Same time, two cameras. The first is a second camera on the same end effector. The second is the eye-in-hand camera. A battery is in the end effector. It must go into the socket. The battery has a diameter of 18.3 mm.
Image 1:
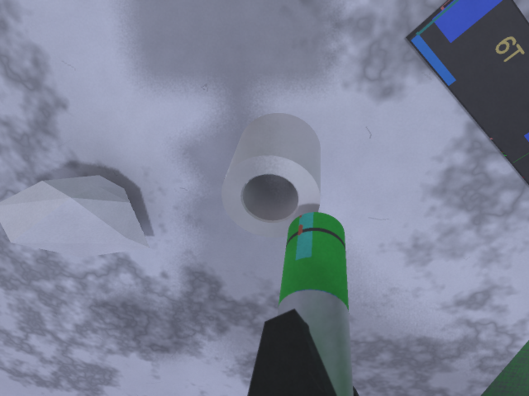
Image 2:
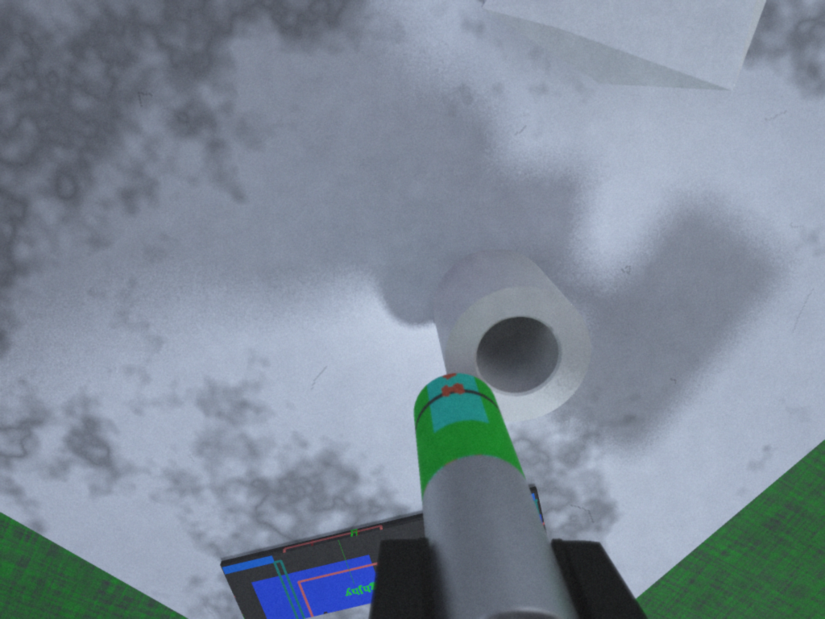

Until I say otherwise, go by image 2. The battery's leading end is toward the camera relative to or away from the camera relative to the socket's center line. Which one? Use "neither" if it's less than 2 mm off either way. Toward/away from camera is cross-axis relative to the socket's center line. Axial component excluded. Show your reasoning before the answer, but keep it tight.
Image 2: tip at [455, 410], socket at [518, 356]
Image 1: tip at [316, 233], socket at [270, 199]
Let g be the gap along the axis, d the offset away from image 2's camera, and s the offset to the right in image 2
s ≈ -17.1 mm
In image 2 it looks 4.5 mm out along the axis: 0.45 g + 0.89 d + 0.12 s = 4.5
In image 1 it looks 8.3 mm out along the axis: 0.58 g - 0.72 d - 0.39 s = 8.3
Solving: g = 7.3 mm, d = 3.6 mm
Answer: Away

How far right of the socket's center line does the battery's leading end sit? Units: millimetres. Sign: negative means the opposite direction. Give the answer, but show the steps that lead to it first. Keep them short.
Tip at [455, 410], socket at [518, 356]
Gap along the axis ≈ 7.3 mm
Pushed straight in, it lands at [451, 395]
Its miss has a component of 75.2 px left
Scale that way ≈ 4.41 px/mm
Offset = 75.2 / 4.41 = 17.1 mm
Answer: -17.1

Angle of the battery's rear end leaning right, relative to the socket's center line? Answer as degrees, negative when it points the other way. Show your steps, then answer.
Tip at [455, 410]
50 mm back along its center line: [494, 578]
If it were straight, that would be at [493, 581]
The difference has a component of 1.7 px right
At about 7.02 px/mm, that's 1.7 / 7.02 = 0.2 mm
Its rear end leans asin(0.2 / 50) = 0° that way
Answer: 0
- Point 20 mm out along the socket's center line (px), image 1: [262, 237]
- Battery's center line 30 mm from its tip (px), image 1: [313, 306]
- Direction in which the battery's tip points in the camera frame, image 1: [0.13, -0.57, 0.81]
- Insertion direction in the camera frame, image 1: [0.12, -0.56, 0.82]
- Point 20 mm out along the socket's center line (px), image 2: [539, 398]
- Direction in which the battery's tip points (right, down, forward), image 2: [-0.04, -0.32, 0.95]
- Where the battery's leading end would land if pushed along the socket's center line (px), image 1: [316, 220]

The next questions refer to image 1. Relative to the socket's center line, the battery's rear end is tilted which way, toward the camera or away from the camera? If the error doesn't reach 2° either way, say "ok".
ok
